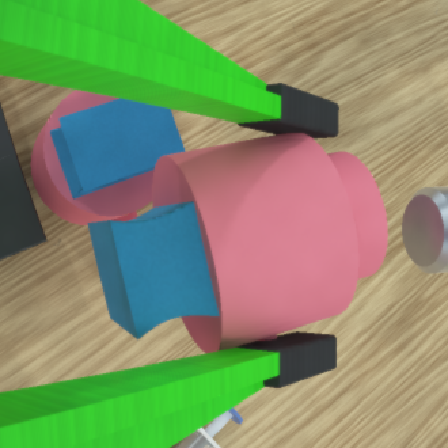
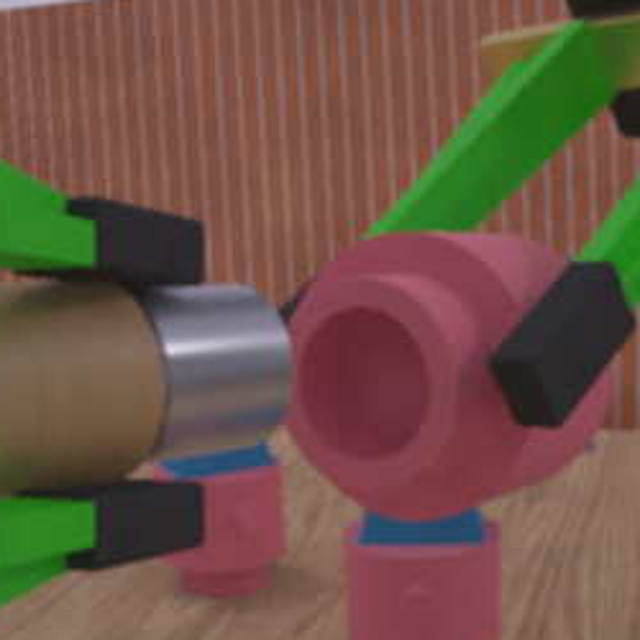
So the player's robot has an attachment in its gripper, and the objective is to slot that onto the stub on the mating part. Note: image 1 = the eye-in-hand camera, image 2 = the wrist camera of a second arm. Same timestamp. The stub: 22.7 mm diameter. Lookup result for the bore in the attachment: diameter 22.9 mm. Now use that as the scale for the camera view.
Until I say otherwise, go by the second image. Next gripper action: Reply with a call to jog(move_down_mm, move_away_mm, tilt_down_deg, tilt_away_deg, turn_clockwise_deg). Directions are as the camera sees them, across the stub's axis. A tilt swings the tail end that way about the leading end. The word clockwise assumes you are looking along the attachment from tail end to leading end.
jog(-4.8, 4.5, 1, -10, 0)
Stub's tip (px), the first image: (422, 230)
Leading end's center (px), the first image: (352, 214)
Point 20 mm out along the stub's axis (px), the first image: (355, 234)
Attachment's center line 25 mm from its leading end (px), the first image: (261, 236)
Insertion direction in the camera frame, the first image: [0.85, -0.06, 0.52]
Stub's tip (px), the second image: (246, 364)
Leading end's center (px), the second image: (361, 384)
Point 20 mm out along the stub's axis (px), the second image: (343, 354)
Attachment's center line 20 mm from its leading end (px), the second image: (428, 373)
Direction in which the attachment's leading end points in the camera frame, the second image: [-0.60, 0.09, -0.79]
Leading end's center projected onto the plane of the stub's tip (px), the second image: (272, 396)
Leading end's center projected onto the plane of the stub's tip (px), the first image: (412, 212)
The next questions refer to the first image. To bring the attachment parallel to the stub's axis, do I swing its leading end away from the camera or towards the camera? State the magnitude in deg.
0°
